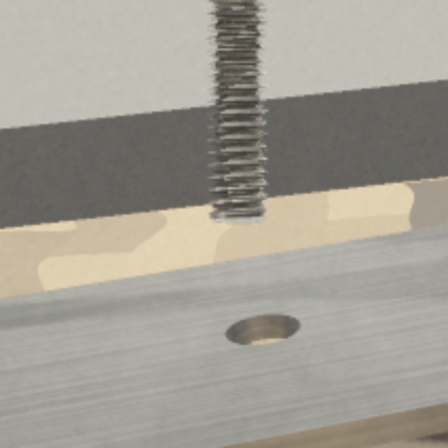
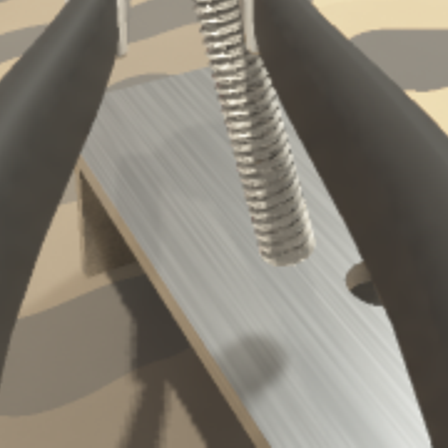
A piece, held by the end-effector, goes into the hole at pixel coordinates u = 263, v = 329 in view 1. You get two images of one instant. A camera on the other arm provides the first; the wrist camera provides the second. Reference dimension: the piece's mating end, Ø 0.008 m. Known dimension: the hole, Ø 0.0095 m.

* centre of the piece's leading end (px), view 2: (288, 249)
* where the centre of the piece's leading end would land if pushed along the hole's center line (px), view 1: (248, 289)
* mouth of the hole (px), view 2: (378, 282)
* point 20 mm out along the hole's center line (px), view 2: (376, 155)
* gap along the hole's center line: 10.0 mm
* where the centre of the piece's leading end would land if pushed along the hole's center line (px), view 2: (290, 315)
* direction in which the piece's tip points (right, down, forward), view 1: [-0.02, 0.98, 0.18]

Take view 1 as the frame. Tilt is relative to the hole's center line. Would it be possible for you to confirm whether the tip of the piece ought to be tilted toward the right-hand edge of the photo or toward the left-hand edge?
It ought to be tilted toward the right-hand edge.

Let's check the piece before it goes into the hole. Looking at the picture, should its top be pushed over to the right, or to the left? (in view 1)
Left
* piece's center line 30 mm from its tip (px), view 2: (233, 44)
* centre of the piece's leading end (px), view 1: (238, 220)
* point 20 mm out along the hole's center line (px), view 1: (241, 176)
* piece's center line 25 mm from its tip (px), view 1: (237, 29)

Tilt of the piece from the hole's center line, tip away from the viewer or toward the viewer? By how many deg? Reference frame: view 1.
toward, 10°

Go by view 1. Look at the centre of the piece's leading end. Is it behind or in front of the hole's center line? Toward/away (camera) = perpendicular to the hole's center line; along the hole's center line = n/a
behind

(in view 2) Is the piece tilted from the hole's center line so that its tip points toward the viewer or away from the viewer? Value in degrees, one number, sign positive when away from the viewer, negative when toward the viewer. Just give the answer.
-2
